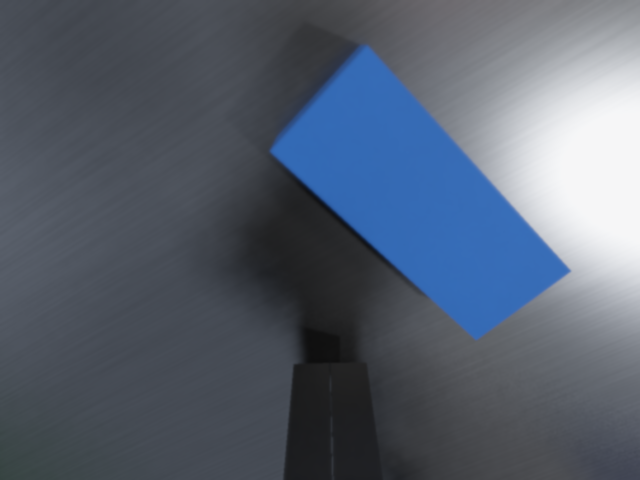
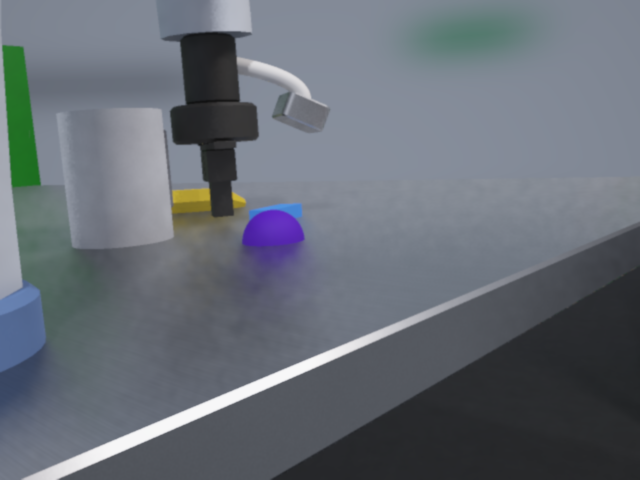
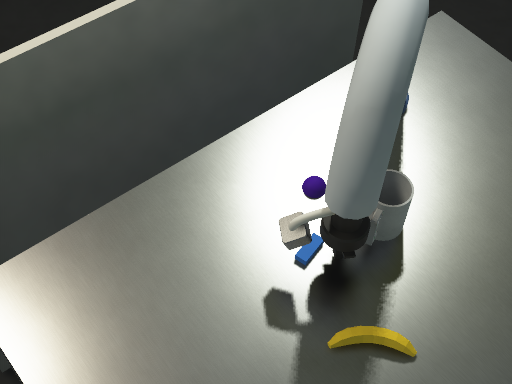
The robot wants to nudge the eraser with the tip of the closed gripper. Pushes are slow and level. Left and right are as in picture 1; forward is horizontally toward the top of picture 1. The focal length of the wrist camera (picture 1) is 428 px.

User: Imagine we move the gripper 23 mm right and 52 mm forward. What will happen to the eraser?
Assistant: It slides, and turns counterclockwise by about 45° (seen from above).
